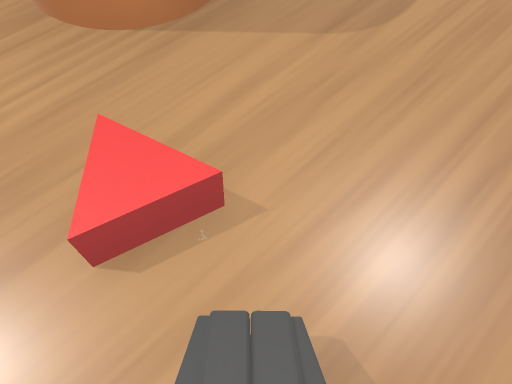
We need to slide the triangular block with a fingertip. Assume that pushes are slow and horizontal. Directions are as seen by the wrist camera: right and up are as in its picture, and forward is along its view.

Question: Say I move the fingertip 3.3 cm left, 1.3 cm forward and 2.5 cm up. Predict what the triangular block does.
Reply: It slides, and turns clockwise by about 30° (seen from above).
